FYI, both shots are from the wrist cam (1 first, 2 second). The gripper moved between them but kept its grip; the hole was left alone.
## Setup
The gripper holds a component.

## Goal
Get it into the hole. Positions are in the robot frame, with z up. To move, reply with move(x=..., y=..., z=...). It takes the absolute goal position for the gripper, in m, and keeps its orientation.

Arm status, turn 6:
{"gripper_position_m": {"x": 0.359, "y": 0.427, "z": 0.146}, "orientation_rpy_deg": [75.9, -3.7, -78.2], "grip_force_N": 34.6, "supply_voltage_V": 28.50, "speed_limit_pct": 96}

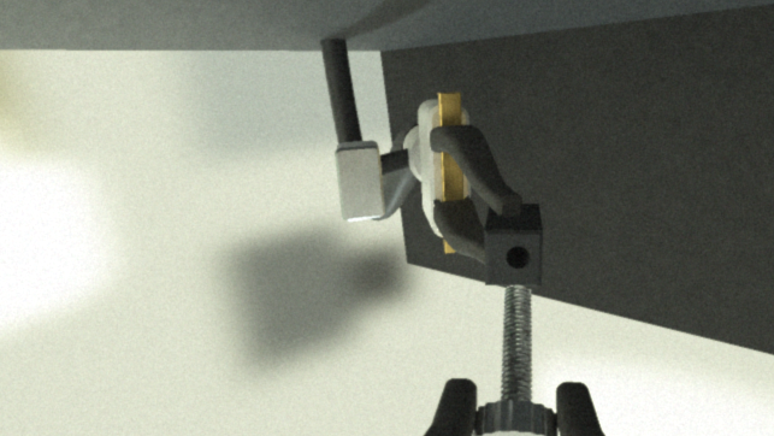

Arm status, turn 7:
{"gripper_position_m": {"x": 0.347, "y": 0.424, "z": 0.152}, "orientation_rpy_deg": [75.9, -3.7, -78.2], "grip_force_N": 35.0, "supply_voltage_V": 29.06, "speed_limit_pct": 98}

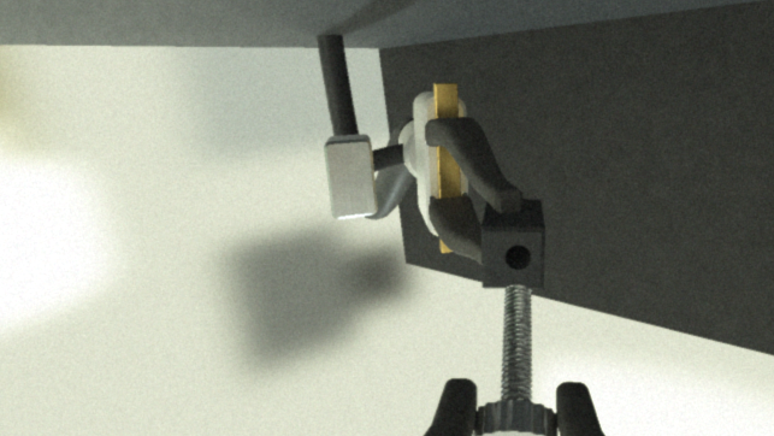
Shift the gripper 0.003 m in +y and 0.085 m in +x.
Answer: move(x=0.432, y=0.427, z=0.152)
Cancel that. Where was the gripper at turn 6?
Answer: {"x": 0.359, "y": 0.427, "z": 0.146}
